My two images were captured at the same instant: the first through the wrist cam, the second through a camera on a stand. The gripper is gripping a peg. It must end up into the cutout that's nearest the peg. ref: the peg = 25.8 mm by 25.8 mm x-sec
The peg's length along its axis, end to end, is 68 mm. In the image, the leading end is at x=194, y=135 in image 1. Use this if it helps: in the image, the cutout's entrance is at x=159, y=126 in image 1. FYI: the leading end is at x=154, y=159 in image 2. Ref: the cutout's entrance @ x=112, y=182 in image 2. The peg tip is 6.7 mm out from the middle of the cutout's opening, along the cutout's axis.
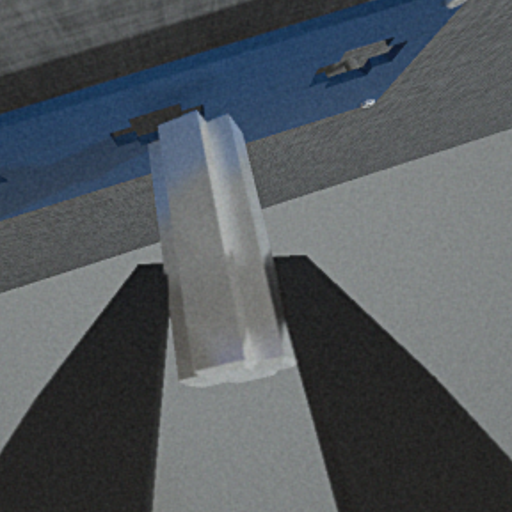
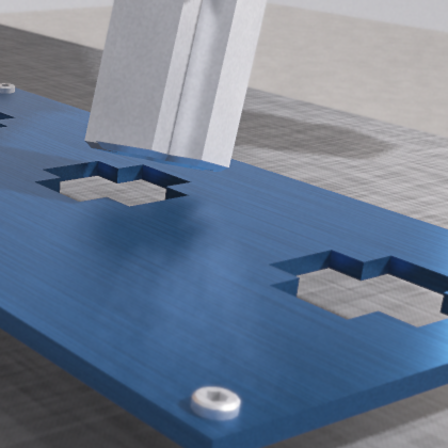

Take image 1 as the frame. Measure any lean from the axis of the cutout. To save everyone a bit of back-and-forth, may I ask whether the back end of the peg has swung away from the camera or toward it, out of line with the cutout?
Toward
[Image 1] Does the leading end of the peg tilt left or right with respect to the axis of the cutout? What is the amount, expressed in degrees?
right, 7°
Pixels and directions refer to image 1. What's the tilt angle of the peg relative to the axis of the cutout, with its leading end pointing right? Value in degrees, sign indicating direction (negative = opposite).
7
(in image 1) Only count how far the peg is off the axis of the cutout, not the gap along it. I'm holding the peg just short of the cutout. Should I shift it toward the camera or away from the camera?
I should shift it away from the camera.
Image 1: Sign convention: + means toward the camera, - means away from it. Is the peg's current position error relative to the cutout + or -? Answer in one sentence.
The error is +.
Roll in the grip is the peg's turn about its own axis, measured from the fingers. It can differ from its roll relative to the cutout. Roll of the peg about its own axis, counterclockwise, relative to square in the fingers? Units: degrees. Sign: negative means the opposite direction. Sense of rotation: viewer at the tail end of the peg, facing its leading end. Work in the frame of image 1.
21
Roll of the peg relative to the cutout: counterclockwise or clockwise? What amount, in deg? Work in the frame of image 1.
counterclockwise, 18°
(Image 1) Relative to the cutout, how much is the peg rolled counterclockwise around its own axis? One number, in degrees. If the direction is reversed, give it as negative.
18
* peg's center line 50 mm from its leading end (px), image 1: x=225, y=300
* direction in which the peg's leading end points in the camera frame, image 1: [-0.16, -0.84, 0.52]
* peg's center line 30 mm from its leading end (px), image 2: x=187, y=6
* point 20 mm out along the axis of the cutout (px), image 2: x=120, y=84
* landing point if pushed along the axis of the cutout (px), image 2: x=151, y=192
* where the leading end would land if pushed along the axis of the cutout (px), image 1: x=188, y=115
